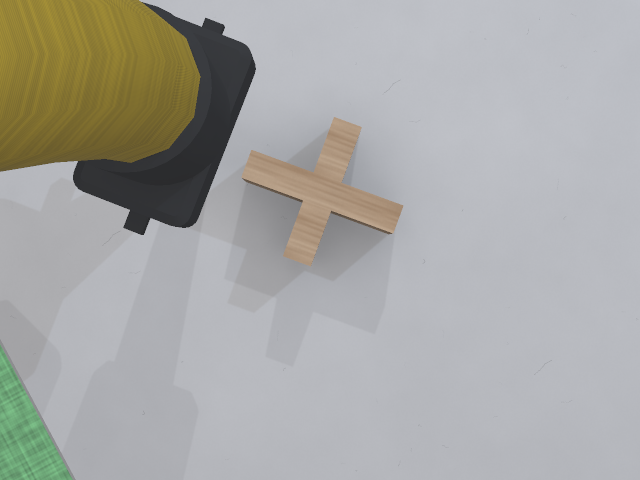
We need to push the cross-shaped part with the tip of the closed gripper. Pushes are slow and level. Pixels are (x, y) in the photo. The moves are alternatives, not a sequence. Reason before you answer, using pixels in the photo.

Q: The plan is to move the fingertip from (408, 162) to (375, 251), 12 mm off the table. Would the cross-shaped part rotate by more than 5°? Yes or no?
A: Center of mass: (322, 193)
Looking along the push, its line passes 34 mm left of the center of mass.
Pushing on the left turns it clockwise.
Answer: Yes

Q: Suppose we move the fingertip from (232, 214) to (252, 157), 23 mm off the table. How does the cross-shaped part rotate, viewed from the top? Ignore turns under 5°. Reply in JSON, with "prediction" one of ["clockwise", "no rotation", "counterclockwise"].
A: Center of mass: (322, 193)
Looking along the push, its line passes 37 mm left of the center of mass.
Pushing on the left turns it clockwise.
Answer: {"prediction": "clockwise"}

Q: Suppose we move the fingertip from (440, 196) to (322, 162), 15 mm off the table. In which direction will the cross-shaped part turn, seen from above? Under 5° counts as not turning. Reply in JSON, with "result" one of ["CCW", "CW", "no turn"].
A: Center of mass: (322, 193)
Looking along the push, its line passes 15 mm right of the center of mass.
Pushing on the right turns it counterclockwise.
Answer: {"result": "CCW"}

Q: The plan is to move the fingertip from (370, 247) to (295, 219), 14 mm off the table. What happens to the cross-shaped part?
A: Center of mass: (322, 193)
Looking along the push, its line passes 16 mm left of the center of mass.
Pushing on the left turns it clockwise.
Answer: It slides, and turns clockwise by about 20° (seen from above).

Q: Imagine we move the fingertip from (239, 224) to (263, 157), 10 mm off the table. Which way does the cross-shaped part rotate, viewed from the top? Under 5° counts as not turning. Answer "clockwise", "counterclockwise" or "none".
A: Center of mass: (322, 193)
Looking along the push, its line passes 33 mm left of the center of mass.
Pushing on the left turns it clockwise.
Answer: clockwise

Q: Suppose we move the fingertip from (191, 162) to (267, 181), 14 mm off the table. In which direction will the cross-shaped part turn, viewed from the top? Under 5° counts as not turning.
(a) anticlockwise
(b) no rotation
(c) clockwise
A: Center of mass: (322, 193)
Looking along the push, its line passes 1 mm right of the center of mass.
That leaves almost no lever to turn it.
Answer: b

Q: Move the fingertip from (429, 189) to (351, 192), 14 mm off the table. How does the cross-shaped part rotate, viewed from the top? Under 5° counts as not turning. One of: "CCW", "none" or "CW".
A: Center of mass: (322, 193)
The line of the push goes through the center of mass.
The fingertip meets that side 67° from head-on, so it slides along it, and the force ends up left of the center of mass.
That turns it clockwise.
Answer: CW

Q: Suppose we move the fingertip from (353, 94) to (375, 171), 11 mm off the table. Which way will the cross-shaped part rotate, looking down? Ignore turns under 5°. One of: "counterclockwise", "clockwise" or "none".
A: Center of mass: (322, 193)
Looking along the push, its line passes 28 mm left of the center of mass.
Pushing on the left turns it clockwise.
Answer: clockwise
